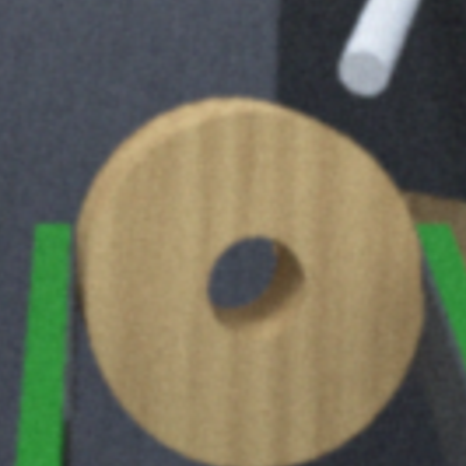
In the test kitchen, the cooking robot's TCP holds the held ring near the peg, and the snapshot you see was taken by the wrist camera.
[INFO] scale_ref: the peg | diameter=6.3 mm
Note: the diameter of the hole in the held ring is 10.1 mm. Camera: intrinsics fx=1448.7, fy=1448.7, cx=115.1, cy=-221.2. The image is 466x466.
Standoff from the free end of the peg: 4.1 cm
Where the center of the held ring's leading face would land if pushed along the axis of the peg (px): [314, 89]
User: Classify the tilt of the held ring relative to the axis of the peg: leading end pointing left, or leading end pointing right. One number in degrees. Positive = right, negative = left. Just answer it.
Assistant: -16
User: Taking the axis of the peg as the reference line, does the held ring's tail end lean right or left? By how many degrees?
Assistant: 16 degrees right
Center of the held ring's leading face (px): [230, 260]
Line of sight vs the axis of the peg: 28 degrees
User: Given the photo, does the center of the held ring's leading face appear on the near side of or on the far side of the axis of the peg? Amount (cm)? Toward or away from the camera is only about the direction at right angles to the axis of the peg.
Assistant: 0.6 cm to the far side
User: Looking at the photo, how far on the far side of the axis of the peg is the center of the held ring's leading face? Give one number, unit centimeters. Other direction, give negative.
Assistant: 0.6
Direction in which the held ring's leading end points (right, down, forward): [-0.12, 0.12, 0.99]
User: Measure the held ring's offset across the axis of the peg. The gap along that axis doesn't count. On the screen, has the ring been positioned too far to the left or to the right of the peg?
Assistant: It has been positioned too far to the left.
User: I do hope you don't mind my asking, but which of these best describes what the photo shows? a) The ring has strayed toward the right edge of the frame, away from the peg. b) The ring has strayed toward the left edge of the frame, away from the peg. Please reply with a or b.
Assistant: b
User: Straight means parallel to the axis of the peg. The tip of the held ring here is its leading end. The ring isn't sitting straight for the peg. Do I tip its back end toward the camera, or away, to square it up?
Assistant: Away
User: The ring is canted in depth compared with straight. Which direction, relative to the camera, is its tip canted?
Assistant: Away from the camera
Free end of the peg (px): [363, 72]
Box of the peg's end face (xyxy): [339, 50, 387, 94]
